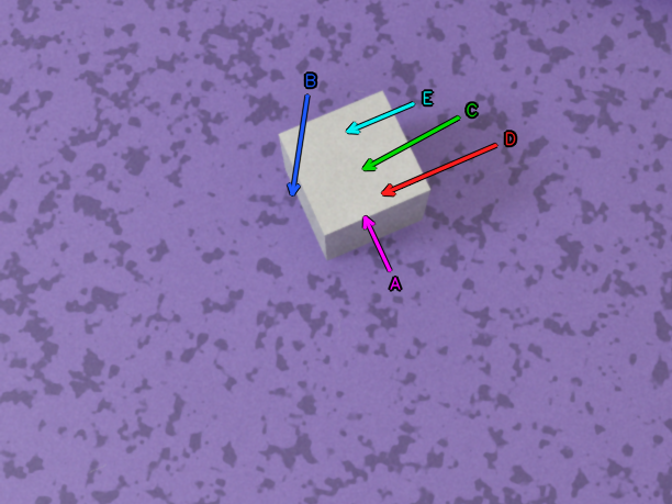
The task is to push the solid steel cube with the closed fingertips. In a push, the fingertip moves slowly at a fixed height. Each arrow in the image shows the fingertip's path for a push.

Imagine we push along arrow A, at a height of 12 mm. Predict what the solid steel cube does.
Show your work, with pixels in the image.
The push goes from [389, 270] to [365, 217].
In the image, it goes mostly up.
The center of mass is at [353, 179]. Projected to the push's height, it's at [353, 187].
The push's line passes through the center of mass.
Pushing up, through the center of mass, slides it with almost no turn.
Answer: It slides along with almost no turn.
